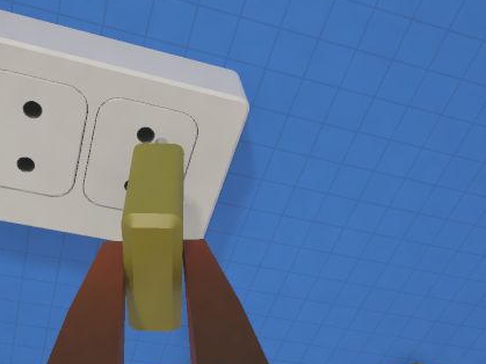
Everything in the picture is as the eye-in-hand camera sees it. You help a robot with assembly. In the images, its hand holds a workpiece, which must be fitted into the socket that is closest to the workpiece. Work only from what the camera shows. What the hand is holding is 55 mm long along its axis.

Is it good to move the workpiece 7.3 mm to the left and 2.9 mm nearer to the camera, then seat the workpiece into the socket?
No. Tilt the workpiece's rear end 4° to the right, pivoting on its leading end. Twist it 15° clockwise, as seen from its rear end. Then make that move, and guide it straight in.
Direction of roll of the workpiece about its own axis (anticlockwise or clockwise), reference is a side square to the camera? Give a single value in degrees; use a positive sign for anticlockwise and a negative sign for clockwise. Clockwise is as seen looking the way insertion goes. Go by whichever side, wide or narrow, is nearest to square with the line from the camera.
5
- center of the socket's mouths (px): [139, 161]
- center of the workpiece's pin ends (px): [162, 169]
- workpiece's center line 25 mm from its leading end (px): [158, 213]
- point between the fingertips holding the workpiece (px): [154, 246]
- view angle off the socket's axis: 29°
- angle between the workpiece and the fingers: 4°
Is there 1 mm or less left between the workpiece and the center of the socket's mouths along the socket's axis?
yes
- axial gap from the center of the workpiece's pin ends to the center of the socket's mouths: 0.3 mm
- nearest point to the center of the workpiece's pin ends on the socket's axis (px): [139, 162]
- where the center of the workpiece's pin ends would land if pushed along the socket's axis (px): [162, 169]
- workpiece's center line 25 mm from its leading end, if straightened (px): [164, 213]
